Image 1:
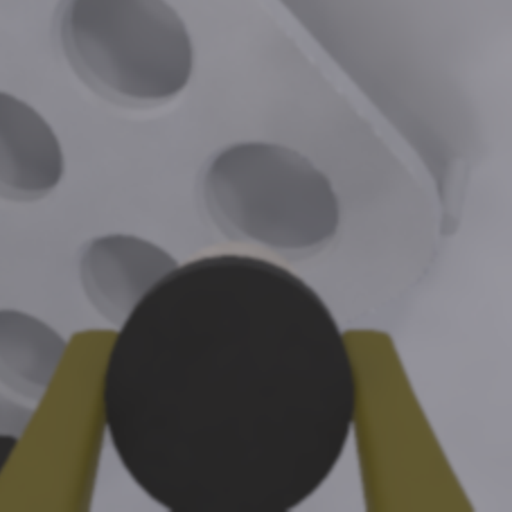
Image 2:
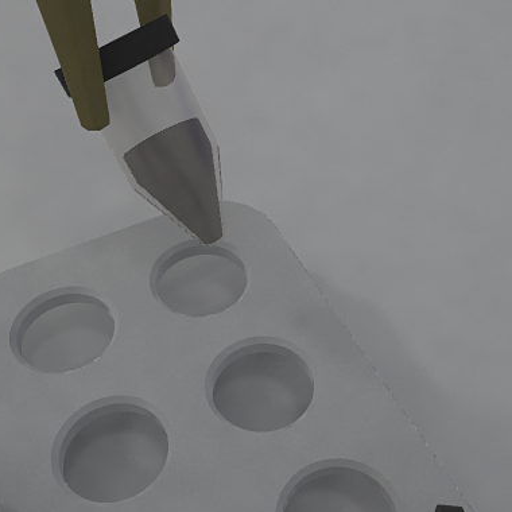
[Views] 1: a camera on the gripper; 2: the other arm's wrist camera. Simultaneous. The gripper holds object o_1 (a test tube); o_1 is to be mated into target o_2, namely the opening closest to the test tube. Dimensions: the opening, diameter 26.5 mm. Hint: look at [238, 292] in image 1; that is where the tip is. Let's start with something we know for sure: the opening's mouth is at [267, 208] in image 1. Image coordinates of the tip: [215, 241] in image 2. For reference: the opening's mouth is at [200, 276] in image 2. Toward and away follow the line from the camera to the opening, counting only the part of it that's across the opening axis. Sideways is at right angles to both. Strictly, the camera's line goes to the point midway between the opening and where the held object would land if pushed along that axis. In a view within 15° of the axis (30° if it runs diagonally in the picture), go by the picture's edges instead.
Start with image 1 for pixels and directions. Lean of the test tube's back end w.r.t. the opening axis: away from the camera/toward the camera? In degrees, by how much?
toward, 34°
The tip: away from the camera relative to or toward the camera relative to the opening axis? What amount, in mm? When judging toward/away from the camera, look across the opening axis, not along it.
away, 5.7 mm
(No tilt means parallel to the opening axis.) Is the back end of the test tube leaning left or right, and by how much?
Right, 4°
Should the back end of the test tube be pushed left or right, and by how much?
Left, 4°
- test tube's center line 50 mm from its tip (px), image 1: [229, 382]
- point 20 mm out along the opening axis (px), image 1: [232, 279]
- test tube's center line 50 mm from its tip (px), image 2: [119, 59]
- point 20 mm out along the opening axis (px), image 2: [192, 226]
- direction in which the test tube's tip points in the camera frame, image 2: [0.41, 0.80, 0.43]
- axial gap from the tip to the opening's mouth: 16.4 mm
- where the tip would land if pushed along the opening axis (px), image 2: [220, 281]
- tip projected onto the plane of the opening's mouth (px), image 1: [266, 234]
